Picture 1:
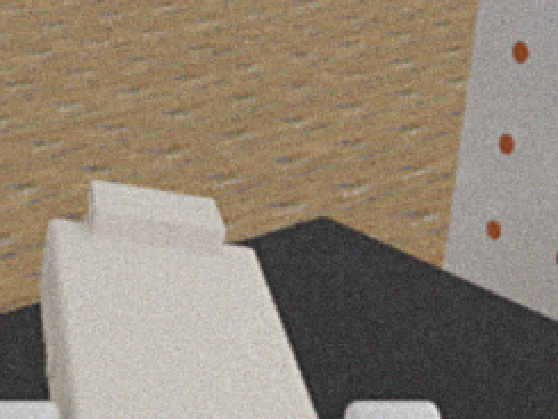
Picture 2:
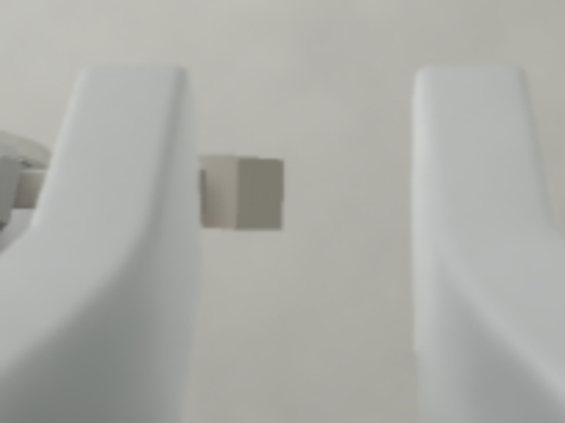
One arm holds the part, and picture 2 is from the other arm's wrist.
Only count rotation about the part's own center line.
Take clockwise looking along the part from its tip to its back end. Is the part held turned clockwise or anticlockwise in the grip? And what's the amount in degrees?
12° anticlockwise

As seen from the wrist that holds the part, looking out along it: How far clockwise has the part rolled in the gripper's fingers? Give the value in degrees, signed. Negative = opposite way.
12
